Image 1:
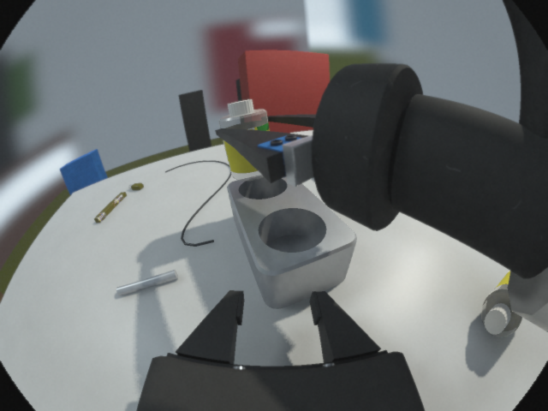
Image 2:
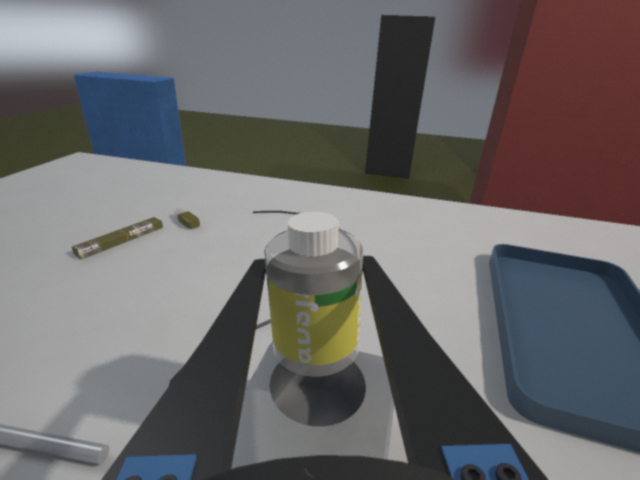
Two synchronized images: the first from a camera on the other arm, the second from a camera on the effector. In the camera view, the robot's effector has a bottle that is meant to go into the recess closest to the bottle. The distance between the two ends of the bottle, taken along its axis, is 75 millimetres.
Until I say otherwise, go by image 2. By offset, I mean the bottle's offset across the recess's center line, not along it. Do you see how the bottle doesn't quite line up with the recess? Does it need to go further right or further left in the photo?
It needs to go further right.

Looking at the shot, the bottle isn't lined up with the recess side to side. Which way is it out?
Left

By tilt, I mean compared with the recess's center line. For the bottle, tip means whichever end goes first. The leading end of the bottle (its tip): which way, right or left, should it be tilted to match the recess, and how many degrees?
Left, 3°

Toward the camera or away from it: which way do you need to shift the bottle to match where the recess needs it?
Toward

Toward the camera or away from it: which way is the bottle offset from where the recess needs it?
Away

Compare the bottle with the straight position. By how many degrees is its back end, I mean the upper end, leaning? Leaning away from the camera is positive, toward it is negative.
+2°

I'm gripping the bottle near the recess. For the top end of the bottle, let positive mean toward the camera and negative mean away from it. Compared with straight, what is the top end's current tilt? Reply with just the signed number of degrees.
-2

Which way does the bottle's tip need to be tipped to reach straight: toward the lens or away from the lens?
Away from the lens, by 2°.
